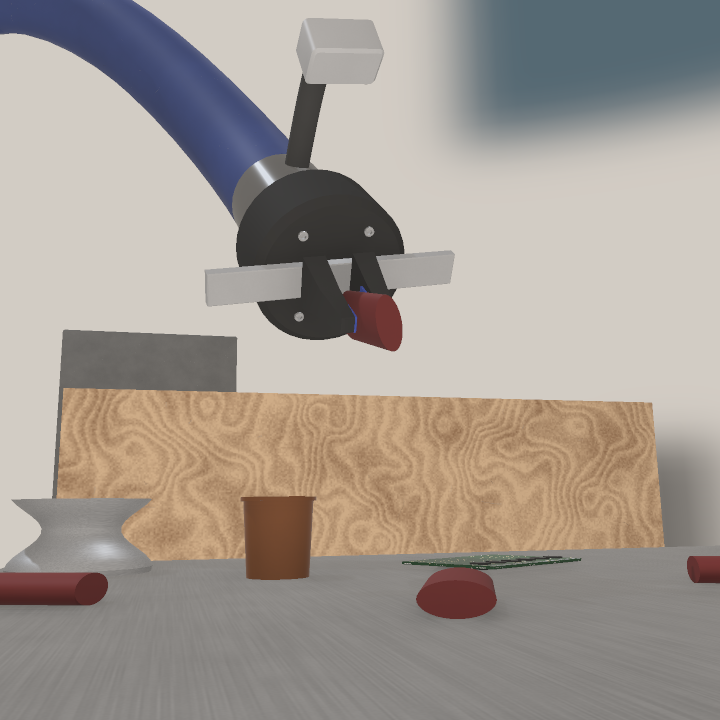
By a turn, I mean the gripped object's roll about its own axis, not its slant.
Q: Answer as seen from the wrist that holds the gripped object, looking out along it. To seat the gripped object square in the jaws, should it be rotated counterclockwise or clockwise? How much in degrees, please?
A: Counterclockwise, 7°
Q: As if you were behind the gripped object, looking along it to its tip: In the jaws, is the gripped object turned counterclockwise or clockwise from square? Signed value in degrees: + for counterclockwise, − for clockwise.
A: -7
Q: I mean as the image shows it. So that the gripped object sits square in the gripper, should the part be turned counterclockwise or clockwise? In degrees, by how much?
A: Clockwise, 7°
